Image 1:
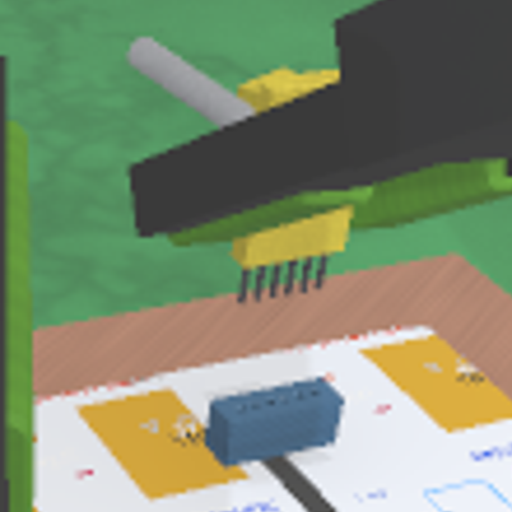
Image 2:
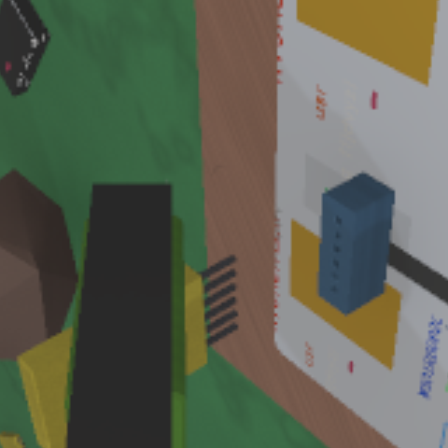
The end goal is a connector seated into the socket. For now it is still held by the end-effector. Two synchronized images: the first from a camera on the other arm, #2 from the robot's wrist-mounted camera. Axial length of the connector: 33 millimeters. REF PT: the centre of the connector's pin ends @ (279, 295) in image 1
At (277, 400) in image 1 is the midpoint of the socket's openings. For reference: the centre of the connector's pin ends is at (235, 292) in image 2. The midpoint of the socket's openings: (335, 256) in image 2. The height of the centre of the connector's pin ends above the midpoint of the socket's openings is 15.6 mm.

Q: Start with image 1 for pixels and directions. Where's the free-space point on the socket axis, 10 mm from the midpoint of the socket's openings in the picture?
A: (289, 342)
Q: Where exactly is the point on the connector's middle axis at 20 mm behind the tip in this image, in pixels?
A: (303, 168)
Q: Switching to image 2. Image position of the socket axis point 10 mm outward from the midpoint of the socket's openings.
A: (282, 286)
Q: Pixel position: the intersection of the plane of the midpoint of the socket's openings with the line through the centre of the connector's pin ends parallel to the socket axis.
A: (317, 246)
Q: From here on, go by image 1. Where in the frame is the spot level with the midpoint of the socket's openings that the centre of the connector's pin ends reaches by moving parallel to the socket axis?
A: (262, 387)
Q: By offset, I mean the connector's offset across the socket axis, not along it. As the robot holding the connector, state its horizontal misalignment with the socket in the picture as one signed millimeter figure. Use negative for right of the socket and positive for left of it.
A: +2.5 mm
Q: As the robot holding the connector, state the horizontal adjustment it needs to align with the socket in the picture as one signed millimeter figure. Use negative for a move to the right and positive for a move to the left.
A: -2.5 mm
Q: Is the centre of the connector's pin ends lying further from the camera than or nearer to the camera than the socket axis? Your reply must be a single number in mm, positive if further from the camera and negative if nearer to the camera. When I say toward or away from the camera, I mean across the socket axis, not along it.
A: 2.7
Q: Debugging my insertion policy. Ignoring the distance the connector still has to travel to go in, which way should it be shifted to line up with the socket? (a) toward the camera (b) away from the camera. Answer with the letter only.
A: a
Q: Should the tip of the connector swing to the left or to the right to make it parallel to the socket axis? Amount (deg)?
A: 0 deg
